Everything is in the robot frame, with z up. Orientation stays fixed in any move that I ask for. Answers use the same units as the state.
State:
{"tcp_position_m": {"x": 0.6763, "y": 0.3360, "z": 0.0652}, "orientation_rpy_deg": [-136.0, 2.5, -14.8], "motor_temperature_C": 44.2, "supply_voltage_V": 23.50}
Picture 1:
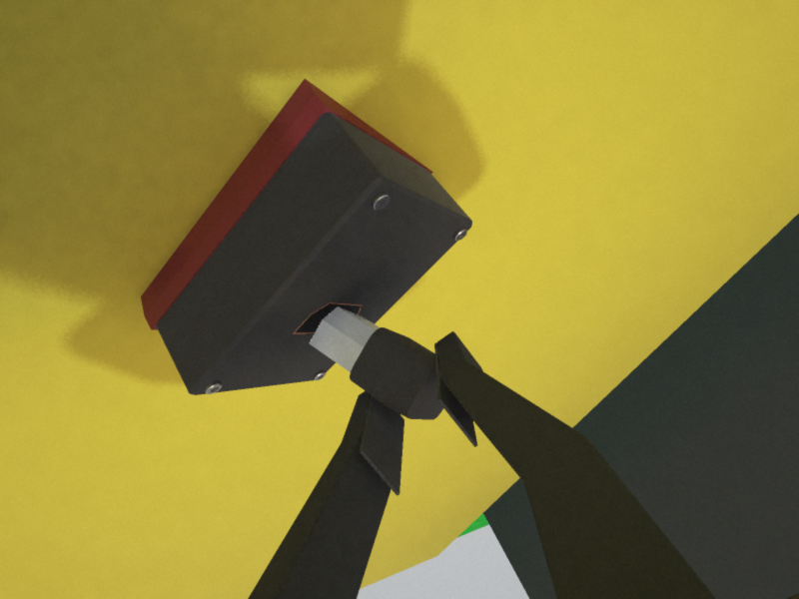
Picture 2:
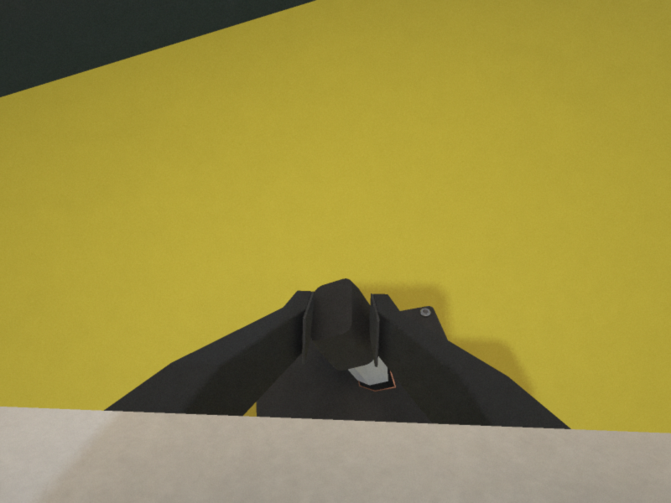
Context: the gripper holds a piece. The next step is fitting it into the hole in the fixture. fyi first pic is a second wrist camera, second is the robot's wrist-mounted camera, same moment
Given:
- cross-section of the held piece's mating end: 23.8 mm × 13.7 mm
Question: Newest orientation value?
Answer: [-136.0, 2.5, -14.8]
